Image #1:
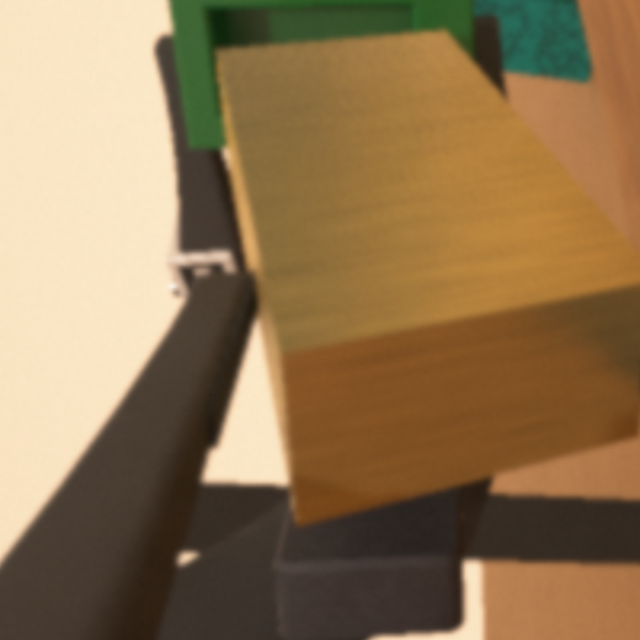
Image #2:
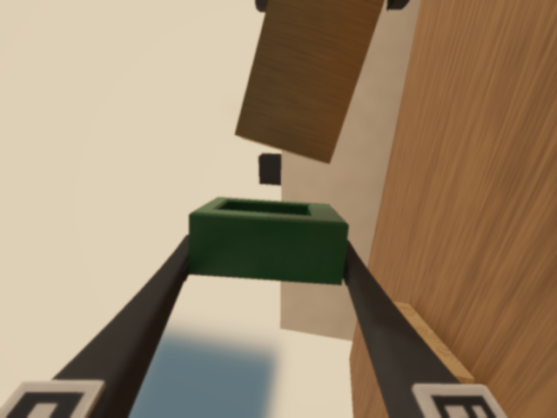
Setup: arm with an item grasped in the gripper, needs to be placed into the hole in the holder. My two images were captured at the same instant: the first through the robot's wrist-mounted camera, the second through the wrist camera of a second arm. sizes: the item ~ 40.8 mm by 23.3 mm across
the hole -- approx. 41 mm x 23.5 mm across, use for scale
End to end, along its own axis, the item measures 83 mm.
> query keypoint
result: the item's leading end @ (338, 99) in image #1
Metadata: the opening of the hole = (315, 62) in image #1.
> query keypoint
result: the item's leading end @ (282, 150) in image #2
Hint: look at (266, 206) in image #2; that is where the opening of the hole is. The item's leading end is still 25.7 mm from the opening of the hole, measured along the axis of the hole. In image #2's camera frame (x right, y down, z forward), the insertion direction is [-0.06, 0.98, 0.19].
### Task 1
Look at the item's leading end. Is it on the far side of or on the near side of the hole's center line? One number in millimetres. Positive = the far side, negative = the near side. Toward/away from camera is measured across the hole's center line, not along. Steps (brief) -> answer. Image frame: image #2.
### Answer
Image #2: tip at (282, 150), hole at (266, 206)
Image #1: tip at (338, 99), hole at (315, 62)
Let g be the gap along the axis, d the offset away from image #2's camera, and s the offset to the right in image #2
s ≈ 6.2 mm
In image #2 it looks 25.7 mm out along the axis: 0.98 g + 0.2 d - 0.01 s = 25.7
In image #1 it looks 6.0 mm out along the axis: 0.38 g - 0.89 d - 0.25 s = 6.0
Solving: g = 25.8 mm, d = 2.5 mm
So: 2.5

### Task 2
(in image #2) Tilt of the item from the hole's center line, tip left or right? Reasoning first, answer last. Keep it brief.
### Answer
Tip at (282, 150)
50 mm back along its center line: (317, 32)
If it were straight, that would be at (290, 27)
The difference has a component of 27.2 px right
At about 2.4 px/mm, that's 27.2 / 2.4 = 11.3 mm
Its back end leans asin(11.3 / 50) = 13° that way, so its tip points left
So: left

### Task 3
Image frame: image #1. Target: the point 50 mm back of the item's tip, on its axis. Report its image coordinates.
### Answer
(406, 241)

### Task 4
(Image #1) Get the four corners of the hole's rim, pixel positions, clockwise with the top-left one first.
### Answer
(207, 9), (412, 7), (414, 110), (221, 115)

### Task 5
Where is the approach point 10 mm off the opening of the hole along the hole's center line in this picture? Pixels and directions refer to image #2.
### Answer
(267, 185)

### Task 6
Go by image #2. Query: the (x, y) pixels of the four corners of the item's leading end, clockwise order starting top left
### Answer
(234, 135), (329, 164), (322, 163), (244, 139)

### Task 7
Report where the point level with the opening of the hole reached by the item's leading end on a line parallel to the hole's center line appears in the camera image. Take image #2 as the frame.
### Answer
(279, 206)

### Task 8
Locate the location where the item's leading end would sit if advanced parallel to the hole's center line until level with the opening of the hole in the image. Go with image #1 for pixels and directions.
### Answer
(344, 48)

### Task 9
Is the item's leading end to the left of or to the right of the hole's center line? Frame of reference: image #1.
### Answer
right

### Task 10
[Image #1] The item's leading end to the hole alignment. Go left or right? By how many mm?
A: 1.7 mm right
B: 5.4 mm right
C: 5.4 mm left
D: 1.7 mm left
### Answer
C
